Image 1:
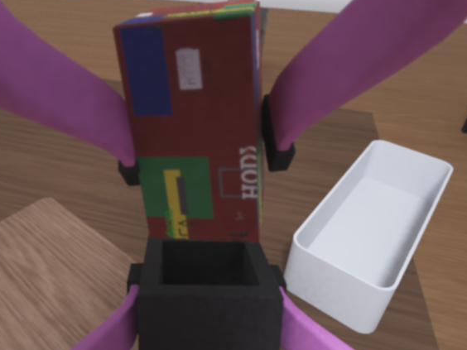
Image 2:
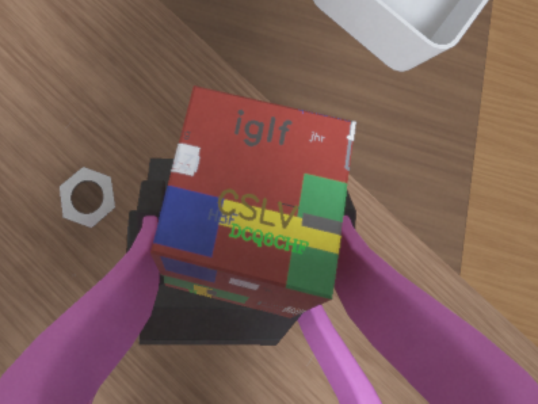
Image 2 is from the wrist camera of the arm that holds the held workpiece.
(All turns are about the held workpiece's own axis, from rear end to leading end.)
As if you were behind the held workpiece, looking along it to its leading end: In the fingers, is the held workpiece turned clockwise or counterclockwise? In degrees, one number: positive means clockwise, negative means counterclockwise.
14

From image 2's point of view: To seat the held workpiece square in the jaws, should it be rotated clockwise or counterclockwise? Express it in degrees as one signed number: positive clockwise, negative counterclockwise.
-14

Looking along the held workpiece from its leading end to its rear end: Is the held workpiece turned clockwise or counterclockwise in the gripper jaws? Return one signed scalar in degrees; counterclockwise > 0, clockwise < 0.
14
